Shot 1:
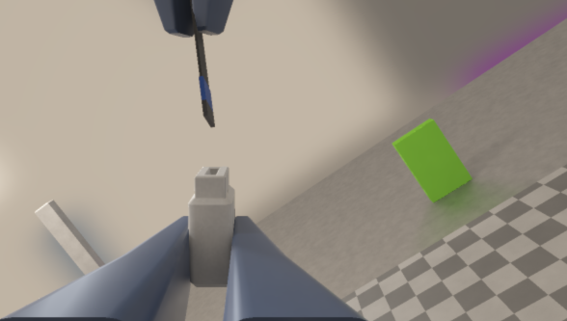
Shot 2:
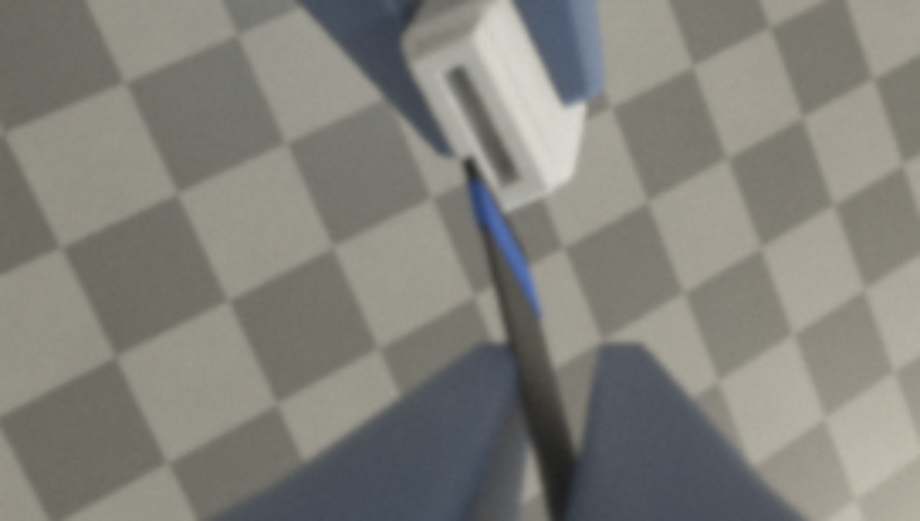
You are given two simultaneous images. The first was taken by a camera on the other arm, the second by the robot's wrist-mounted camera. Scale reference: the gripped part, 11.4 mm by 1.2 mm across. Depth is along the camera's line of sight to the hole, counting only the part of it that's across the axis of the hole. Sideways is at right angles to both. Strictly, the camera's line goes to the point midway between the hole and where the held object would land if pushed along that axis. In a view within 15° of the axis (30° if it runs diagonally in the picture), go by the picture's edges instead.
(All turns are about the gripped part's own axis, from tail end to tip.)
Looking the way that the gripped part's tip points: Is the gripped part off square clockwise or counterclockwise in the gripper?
counterclockwise
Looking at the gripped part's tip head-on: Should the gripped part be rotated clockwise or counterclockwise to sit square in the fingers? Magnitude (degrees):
19.4 degrees counterclockwise
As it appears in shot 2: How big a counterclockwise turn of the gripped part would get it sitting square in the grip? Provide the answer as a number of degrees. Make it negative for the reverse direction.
-19.4
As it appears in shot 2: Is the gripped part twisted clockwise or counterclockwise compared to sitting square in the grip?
counterclockwise
